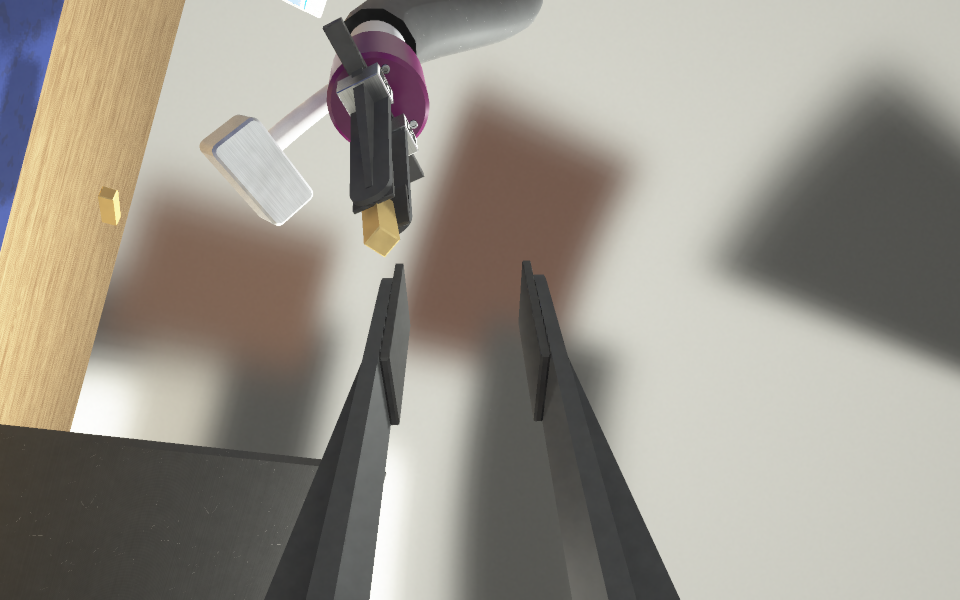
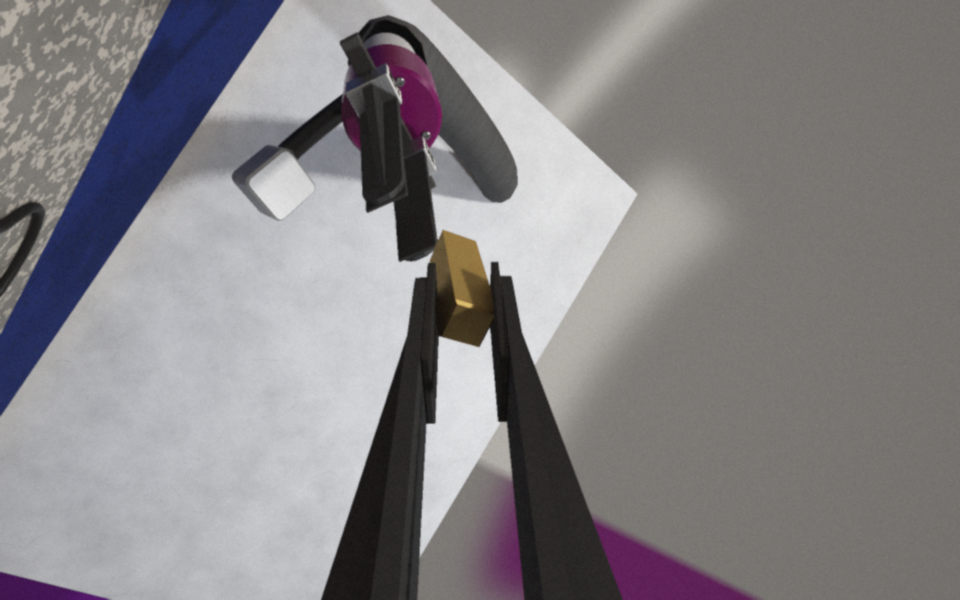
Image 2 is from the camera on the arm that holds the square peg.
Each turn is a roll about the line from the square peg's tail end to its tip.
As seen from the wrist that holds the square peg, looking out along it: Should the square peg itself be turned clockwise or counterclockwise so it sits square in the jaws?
Counterclockwise
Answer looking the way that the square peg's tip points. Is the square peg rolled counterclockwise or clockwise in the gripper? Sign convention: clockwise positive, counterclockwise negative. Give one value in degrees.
24.0
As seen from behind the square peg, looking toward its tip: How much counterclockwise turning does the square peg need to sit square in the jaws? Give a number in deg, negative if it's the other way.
24.0
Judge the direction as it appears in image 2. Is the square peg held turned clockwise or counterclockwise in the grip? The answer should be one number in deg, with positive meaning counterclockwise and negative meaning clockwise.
-24.0
